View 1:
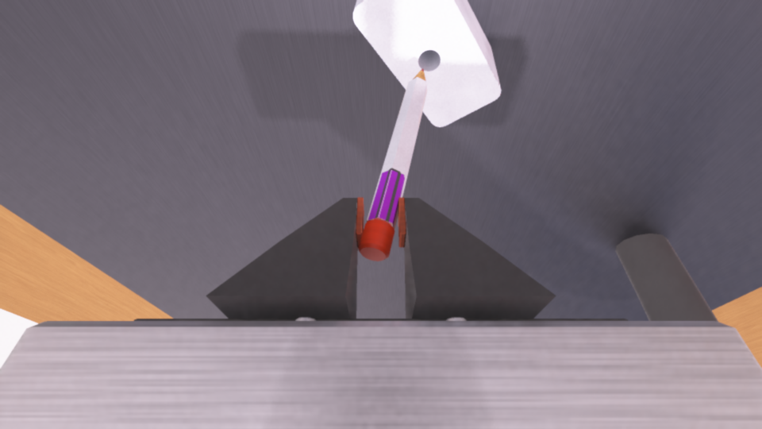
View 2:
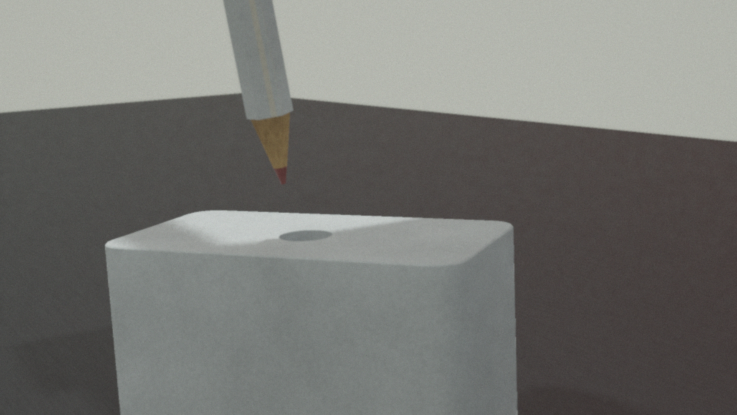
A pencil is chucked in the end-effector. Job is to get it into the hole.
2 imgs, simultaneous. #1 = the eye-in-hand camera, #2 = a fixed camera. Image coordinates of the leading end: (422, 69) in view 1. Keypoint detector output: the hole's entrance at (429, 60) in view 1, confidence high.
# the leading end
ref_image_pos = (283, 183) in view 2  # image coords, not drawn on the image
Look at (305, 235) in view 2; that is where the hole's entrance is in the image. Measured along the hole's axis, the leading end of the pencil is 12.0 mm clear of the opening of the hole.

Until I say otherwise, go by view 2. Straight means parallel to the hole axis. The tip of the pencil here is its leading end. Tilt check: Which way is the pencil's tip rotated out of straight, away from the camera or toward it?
The tip is rotated 3.5° away from the camera.
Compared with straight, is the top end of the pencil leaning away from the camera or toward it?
Toward
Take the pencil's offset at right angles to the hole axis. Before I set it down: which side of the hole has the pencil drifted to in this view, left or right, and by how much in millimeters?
Left, 4.2 millimeters
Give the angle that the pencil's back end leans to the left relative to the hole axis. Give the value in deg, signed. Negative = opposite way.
7.4
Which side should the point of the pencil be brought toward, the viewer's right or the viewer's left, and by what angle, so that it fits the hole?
The viewer's left, 7.4°
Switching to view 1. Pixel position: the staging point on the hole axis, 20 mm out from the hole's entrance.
(429, 81)
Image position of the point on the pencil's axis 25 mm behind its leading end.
(414, 98)
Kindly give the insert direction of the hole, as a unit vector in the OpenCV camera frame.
[0.08, -0.80, 0.59]
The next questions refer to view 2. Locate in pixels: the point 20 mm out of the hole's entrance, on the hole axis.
(300, 147)
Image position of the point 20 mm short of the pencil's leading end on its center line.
(266, 95)
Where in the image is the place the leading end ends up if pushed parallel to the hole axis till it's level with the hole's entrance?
(286, 236)
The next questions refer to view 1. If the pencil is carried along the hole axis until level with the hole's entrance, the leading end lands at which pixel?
(422, 57)
